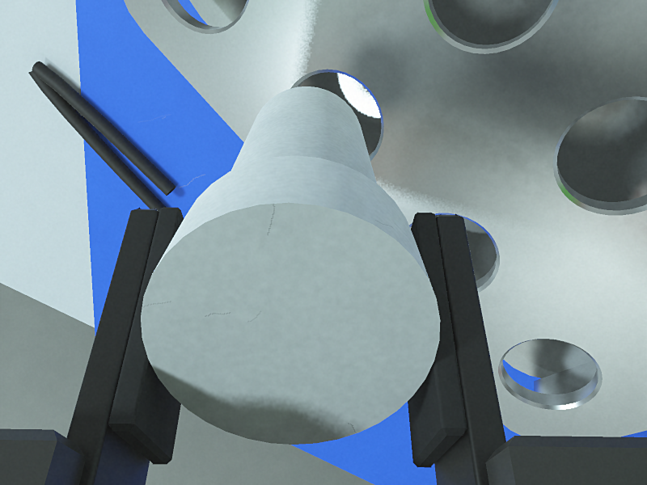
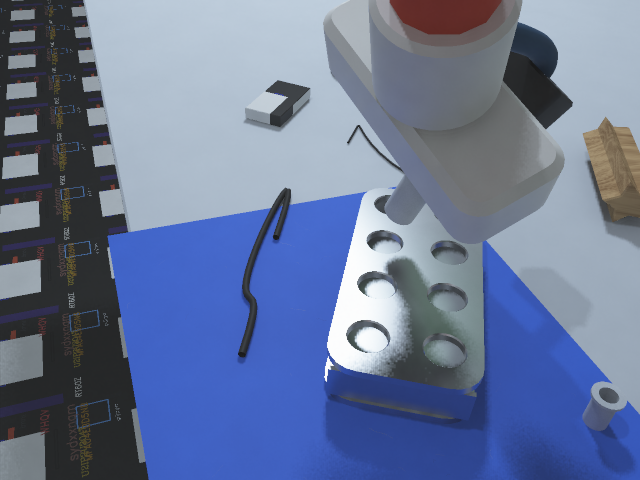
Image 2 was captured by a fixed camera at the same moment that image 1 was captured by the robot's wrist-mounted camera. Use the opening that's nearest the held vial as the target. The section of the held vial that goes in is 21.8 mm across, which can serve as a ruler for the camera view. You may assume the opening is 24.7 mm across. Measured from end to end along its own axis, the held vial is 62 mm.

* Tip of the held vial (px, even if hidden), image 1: (307, 142)
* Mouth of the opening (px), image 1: (331, 124)
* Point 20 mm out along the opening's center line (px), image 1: (301, 154)
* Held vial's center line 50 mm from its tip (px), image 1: (296, 271)
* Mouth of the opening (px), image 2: (384, 241)
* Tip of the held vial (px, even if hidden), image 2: (398, 213)
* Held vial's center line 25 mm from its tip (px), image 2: (414, 189)
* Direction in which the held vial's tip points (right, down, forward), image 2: [-0.31, 0.57, 0.76]
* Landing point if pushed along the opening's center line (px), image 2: (393, 242)
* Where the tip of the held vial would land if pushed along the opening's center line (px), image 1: (345, 105)
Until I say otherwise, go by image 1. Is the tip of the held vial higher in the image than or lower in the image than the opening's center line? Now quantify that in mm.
Higher, 5.2 mm
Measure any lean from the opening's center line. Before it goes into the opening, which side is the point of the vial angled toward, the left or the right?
It's angled toward the left.
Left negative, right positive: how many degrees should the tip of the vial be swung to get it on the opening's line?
20°
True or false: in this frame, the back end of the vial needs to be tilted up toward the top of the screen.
False
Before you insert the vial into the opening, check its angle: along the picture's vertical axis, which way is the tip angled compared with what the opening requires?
Down
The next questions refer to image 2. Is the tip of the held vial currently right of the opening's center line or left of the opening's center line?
Right
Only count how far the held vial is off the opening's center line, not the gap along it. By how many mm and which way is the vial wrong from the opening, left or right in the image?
6.2 mm right
